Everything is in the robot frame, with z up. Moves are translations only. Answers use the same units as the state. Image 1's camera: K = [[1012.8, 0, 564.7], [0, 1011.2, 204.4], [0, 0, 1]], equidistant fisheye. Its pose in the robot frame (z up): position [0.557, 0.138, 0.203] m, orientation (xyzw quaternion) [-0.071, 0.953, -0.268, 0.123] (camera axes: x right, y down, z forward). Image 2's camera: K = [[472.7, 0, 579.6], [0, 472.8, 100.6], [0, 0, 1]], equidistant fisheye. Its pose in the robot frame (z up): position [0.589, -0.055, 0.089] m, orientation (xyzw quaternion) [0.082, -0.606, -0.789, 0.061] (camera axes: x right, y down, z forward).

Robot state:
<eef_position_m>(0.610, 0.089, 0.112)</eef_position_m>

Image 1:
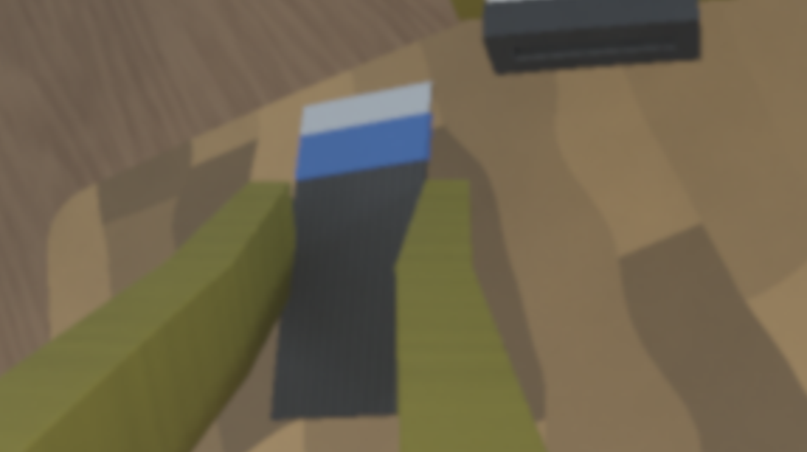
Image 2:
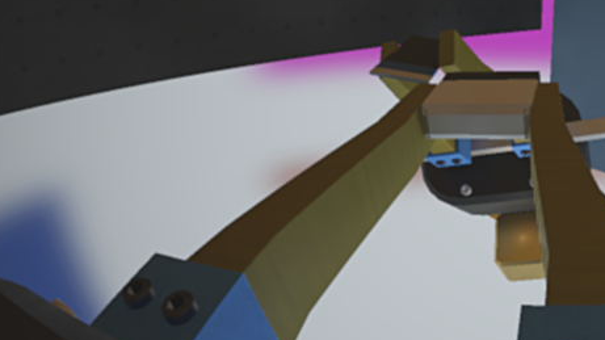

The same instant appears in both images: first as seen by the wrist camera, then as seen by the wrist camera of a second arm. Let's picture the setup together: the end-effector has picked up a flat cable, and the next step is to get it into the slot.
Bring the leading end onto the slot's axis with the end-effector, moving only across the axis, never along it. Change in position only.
(-0.027, -0.005, 0.000)
